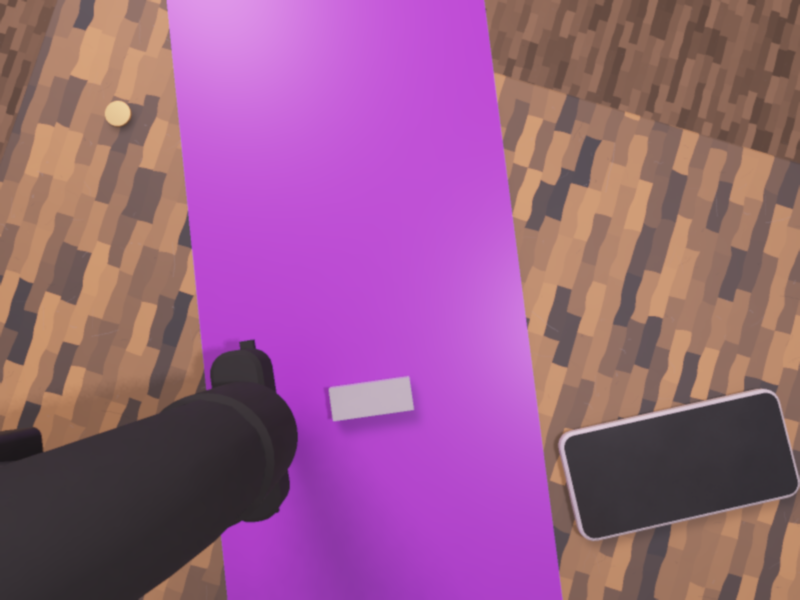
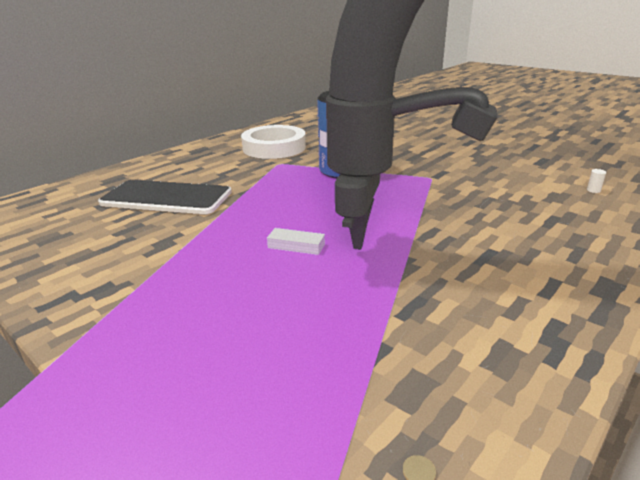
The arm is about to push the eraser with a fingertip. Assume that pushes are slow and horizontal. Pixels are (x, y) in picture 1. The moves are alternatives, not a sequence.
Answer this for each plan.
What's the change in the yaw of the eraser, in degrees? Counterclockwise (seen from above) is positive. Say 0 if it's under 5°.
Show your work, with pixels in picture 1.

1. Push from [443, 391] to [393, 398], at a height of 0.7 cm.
Center of mass: [371, 398]
Looking along the push, its line passes 0.2 cm left of the center of mass.
That leaves almost no lever to turn it.
Answer: 0

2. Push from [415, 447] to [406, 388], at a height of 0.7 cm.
Center of mass: [371, 398]
Looking along the push, its line passes 2.5 cm right of the center of mass.
Pushing on the right turns it counterclockwise.
Answer: 28

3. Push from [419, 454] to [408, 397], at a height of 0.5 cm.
Center of mass: [371, 398]
Looking along the push, its line passes 2.5 cm right of the center of mass.
Pushing on the right turns it counterclockwise.
Answer: 18
